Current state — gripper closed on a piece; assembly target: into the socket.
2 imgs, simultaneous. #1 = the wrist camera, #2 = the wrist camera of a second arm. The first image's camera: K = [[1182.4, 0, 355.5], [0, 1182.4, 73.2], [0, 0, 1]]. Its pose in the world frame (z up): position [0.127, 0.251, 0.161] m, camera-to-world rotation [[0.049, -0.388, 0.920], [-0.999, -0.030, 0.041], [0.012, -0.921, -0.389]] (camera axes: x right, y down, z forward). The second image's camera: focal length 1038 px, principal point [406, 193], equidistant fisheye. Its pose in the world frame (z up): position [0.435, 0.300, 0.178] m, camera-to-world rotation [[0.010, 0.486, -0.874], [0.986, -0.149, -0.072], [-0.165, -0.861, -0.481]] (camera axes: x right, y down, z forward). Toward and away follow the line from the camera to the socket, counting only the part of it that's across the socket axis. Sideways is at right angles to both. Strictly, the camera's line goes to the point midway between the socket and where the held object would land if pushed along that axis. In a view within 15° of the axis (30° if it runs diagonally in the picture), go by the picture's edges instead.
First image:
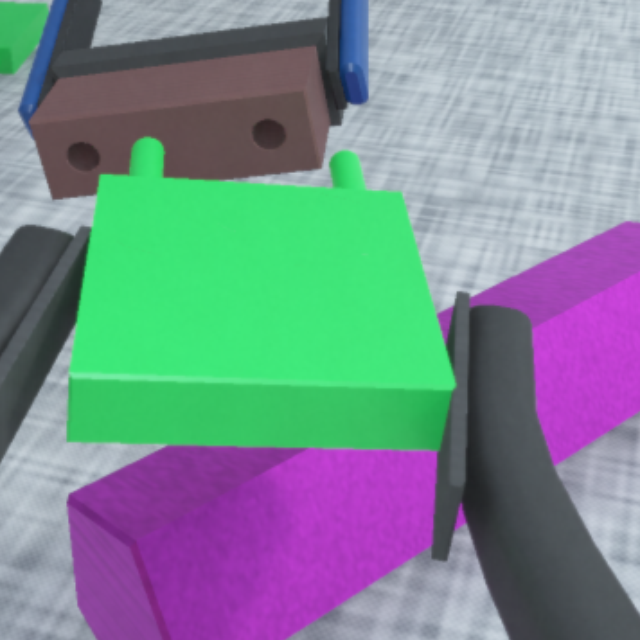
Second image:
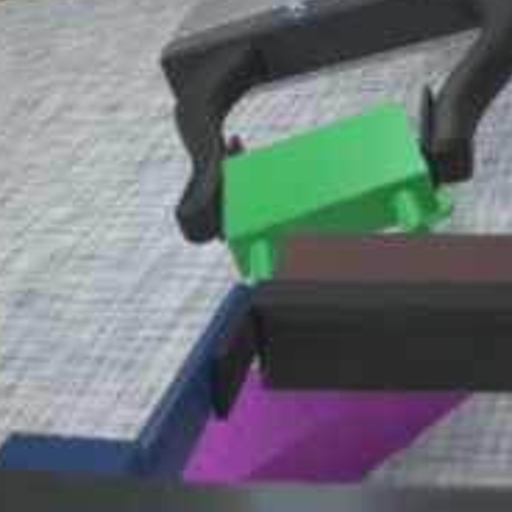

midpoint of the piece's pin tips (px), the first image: [247, 155]
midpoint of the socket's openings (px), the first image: [174, 146]
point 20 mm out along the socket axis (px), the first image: [145, 215]
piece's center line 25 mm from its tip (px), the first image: [253, 252]
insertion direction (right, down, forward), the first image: [0.06, -0.41, 0.91]
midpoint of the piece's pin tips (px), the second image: [341, 263]
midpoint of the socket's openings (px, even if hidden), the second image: [406, 265]
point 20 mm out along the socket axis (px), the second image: [407, 209]
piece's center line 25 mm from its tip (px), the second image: [328, 203]
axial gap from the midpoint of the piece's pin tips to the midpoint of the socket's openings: 3.0 mm
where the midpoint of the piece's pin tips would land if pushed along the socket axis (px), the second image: [340, 272]
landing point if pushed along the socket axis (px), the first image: [250, 146]
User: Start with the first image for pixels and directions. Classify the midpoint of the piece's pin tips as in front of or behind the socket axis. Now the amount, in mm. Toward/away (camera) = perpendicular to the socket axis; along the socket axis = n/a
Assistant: 4.4 mm in front
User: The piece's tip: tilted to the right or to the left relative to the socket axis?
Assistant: left
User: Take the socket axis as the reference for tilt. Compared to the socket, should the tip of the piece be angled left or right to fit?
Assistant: Right.
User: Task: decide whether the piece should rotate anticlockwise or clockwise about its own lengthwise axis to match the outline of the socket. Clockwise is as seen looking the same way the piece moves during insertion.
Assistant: anticlockwise
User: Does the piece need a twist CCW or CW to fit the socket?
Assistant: It needs a 17° twist CCW.
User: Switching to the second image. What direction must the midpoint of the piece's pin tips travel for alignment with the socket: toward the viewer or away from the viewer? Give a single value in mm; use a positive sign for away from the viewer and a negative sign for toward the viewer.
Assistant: -2.1
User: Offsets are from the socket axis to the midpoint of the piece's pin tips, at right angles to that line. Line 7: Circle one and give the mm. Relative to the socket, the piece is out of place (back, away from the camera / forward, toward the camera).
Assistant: Back, away from the camera, 2.1 mm
